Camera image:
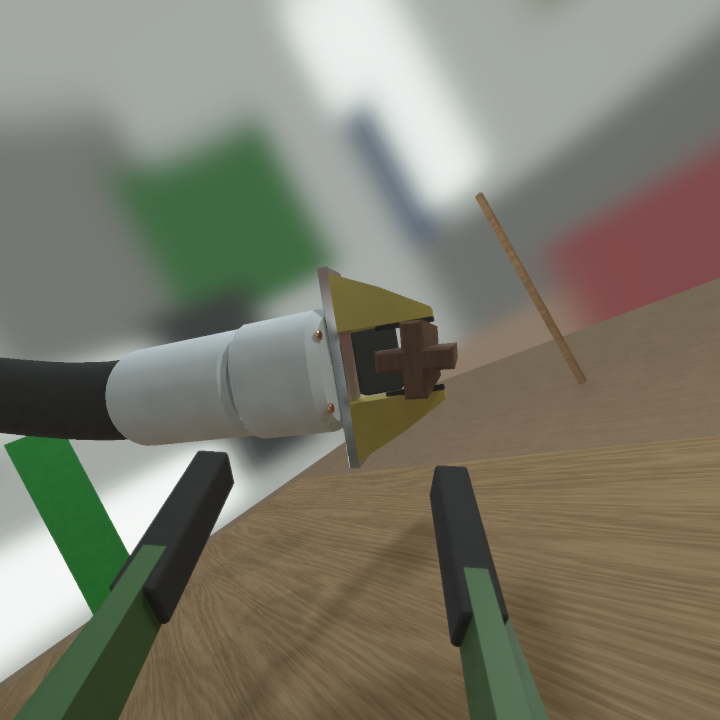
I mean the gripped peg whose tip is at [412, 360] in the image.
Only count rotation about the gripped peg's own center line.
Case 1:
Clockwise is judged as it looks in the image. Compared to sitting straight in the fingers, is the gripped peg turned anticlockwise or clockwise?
Clockwise

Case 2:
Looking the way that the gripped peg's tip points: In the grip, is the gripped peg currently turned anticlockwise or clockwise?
Anticlockwise

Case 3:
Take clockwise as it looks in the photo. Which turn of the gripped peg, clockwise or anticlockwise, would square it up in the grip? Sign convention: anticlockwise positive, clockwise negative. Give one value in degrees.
5
